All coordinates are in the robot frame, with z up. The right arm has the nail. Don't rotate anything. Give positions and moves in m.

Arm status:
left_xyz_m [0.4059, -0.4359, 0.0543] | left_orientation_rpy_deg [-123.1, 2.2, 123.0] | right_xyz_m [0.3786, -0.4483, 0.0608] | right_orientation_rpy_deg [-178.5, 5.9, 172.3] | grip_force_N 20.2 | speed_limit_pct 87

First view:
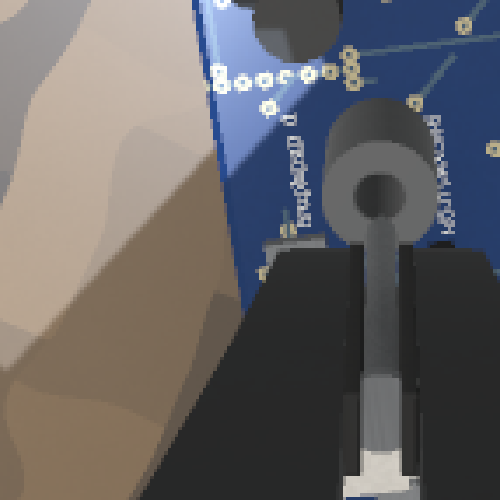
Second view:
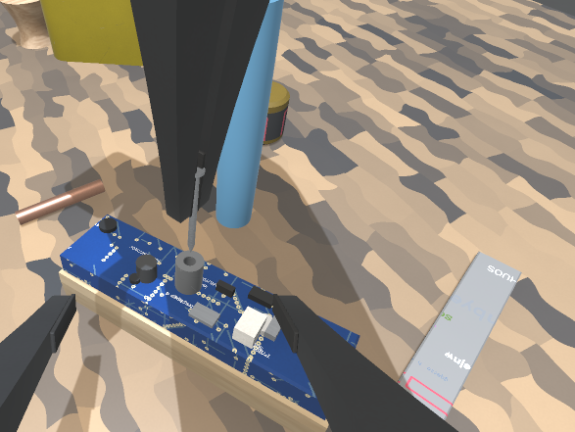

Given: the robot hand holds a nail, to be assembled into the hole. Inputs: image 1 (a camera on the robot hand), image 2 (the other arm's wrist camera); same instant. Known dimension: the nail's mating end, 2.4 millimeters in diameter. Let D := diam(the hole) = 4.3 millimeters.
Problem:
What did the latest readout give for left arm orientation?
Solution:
[-123.1, 2.2, 123.0]
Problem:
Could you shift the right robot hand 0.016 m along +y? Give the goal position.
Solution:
[0.3786, -0.4323, 0.0608]
